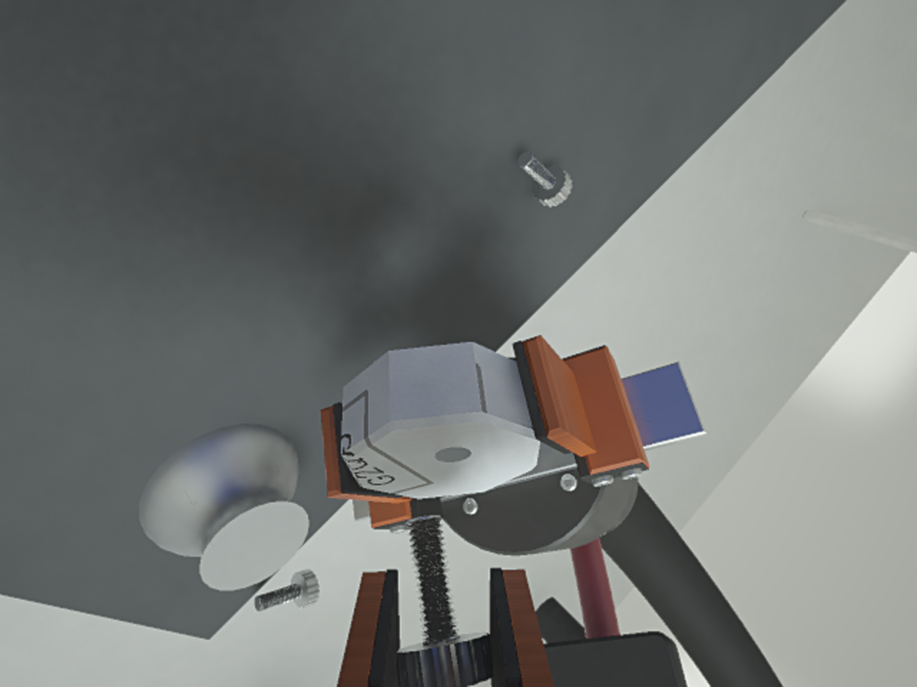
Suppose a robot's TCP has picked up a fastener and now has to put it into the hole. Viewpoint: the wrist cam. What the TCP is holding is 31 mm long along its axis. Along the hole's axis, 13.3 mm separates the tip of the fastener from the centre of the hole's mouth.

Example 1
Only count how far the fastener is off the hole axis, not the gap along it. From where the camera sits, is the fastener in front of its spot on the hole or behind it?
behind
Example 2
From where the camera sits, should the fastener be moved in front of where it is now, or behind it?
in front
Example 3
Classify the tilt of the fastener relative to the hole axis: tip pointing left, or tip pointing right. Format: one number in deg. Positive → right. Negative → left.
-5
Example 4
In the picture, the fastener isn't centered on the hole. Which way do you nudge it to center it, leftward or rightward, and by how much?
Rightward, 7.6 mm
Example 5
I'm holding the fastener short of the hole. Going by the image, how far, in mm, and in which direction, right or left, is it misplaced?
7.6 mm, left
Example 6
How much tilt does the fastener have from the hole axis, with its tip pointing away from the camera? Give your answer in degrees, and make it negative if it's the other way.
-10
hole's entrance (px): [452, 454]
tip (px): [423, 518]
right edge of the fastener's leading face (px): [440, 515]
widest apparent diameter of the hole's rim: 37 px
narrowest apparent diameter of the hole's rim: 15 px
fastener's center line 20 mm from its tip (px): [438, 619]
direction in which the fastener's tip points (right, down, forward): [-0.17, -0.90, 0.41]
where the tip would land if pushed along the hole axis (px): [420, 461]
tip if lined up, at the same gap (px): [458, 512]
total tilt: 11°
